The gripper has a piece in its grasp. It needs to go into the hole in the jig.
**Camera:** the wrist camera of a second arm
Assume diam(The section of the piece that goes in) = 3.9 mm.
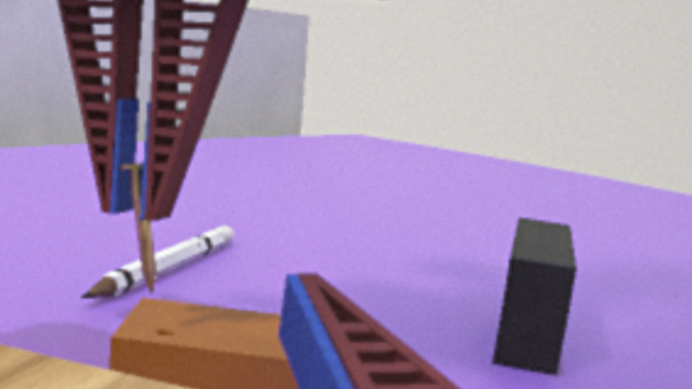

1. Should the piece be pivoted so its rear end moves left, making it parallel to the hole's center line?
No
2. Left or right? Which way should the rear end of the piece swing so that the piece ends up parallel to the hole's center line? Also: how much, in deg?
Right, 11°
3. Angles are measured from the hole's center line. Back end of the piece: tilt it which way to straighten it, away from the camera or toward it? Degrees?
Toward the camera, 6°
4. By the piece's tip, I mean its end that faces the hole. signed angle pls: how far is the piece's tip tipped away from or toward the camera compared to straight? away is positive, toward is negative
-6°
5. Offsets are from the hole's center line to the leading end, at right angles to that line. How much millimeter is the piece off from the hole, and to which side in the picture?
3.9 mm to the left
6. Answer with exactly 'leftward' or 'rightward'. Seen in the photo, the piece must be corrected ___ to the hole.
rightward
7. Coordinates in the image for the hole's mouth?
[164, 331]
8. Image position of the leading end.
[151, 294]
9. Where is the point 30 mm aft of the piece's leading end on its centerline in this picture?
[137, 173]
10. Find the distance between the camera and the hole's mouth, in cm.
23.4 cm
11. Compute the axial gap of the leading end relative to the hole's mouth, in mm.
9.5 mm
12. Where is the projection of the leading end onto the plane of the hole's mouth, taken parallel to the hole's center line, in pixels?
[148, 330]
